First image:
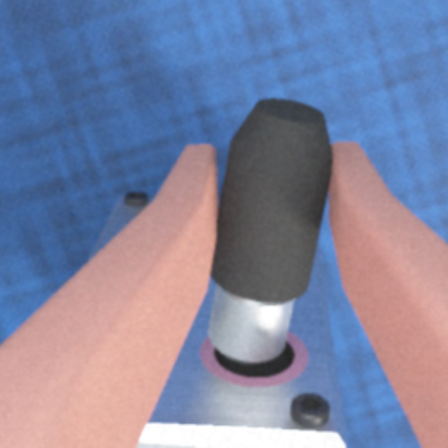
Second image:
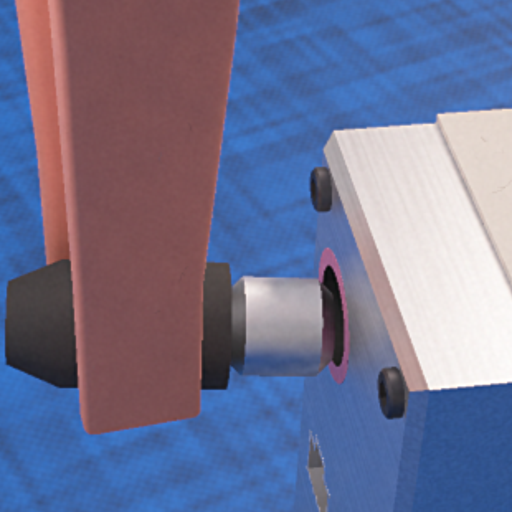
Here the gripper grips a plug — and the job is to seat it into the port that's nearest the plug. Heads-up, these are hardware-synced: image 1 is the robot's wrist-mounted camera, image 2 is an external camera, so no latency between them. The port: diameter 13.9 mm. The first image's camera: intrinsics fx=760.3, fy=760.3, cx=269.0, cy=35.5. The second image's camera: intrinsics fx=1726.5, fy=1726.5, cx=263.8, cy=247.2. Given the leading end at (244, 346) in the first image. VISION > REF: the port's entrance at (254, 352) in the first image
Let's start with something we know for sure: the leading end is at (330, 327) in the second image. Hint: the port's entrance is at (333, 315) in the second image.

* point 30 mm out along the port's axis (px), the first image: (264, 186)
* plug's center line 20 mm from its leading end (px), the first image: (265, 241)
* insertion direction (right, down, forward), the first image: [-0.06, 0.98, 0.18]
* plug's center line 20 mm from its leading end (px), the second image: (182, 325)
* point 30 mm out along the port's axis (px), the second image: (112, 336)
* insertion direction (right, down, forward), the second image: [0.98, -0.08, 0.17]
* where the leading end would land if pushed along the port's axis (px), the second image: (335, 327)
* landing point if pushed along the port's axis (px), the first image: (244, 350)
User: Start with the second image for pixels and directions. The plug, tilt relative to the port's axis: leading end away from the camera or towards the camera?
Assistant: towards
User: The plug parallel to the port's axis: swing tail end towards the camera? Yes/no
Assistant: yes
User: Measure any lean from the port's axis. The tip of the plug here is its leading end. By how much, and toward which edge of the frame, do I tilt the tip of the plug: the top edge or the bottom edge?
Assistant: 6° toward the top edge
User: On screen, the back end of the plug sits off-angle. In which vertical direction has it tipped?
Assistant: Up
